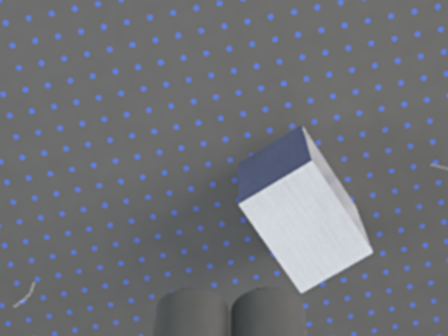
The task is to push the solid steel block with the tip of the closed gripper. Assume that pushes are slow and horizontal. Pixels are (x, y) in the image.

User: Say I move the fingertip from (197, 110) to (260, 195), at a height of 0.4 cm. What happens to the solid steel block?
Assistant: It slides, and turns counterclockwise by about 60° (seen from above).
